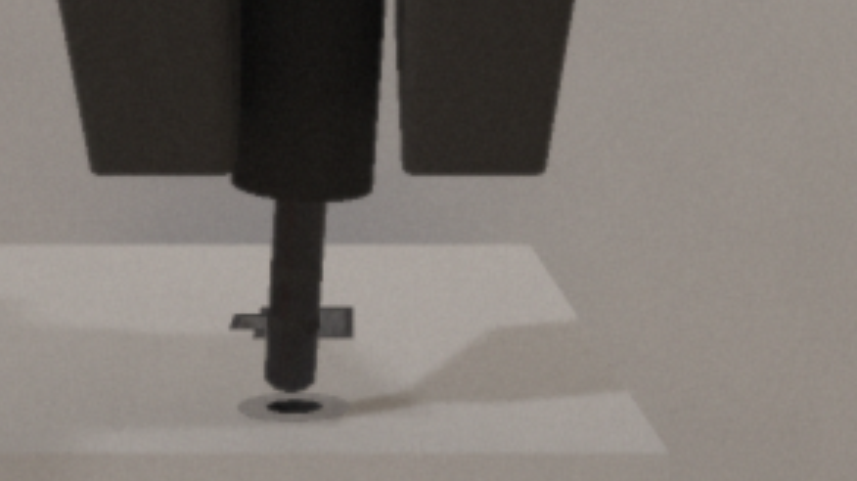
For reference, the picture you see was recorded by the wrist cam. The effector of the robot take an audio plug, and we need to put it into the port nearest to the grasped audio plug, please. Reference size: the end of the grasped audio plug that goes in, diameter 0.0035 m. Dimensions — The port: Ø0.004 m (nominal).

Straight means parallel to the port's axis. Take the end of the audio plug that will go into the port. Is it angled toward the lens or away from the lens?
Away from the lens
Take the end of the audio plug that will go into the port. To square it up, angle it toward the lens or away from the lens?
Toward the lens
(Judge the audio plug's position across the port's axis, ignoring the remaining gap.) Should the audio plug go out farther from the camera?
Yes
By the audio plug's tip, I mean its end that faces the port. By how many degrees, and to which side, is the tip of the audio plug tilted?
4° to the left
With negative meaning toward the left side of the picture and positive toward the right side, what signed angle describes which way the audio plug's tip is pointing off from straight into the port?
-4°
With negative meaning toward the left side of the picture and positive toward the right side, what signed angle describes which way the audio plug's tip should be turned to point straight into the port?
+4°
